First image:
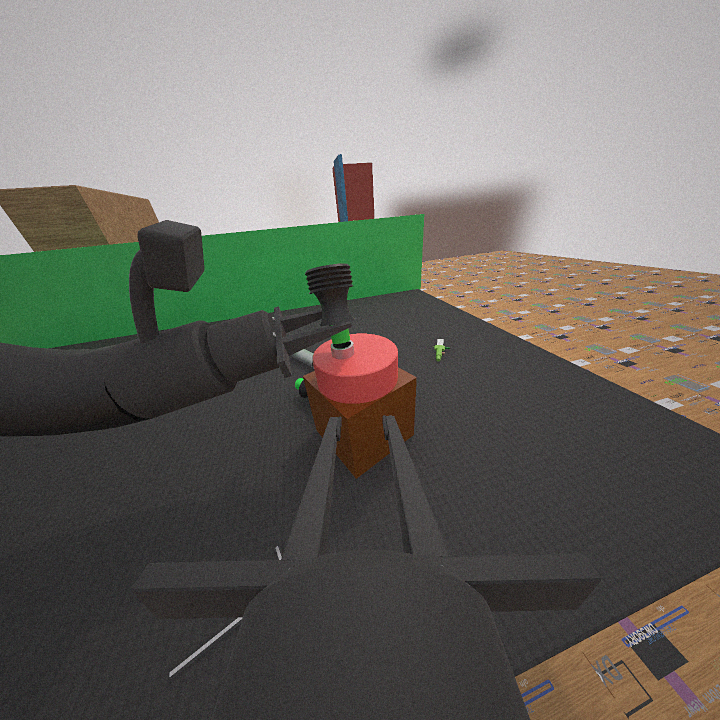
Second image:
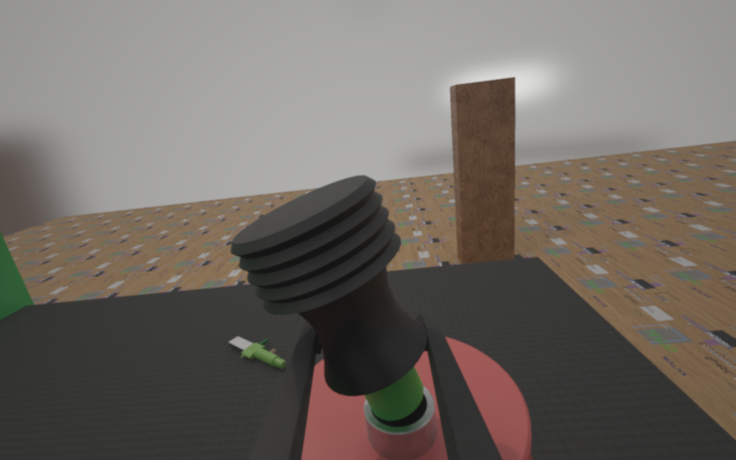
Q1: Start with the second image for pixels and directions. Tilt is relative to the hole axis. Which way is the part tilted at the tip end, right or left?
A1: Right
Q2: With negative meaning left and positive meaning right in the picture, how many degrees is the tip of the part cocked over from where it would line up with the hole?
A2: 17°
